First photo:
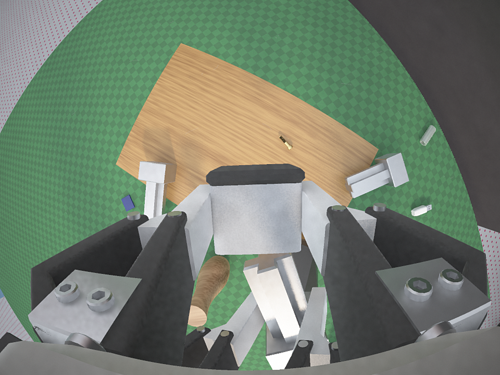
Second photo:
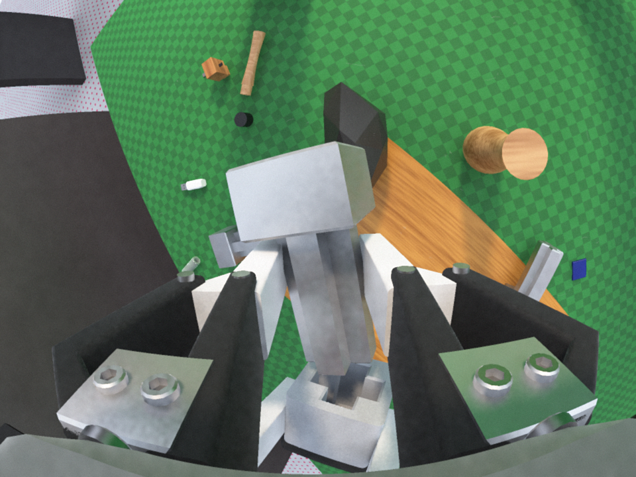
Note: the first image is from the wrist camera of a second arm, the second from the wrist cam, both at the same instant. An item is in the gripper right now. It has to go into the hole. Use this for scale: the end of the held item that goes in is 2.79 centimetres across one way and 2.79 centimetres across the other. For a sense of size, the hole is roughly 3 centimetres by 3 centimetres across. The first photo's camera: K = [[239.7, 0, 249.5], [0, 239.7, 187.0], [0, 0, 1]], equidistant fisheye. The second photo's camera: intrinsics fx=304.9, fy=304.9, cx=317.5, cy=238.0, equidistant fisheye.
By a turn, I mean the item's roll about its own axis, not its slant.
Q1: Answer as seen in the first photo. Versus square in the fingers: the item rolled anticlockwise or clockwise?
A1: anticlockwise

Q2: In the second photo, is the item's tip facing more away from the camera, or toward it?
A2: away
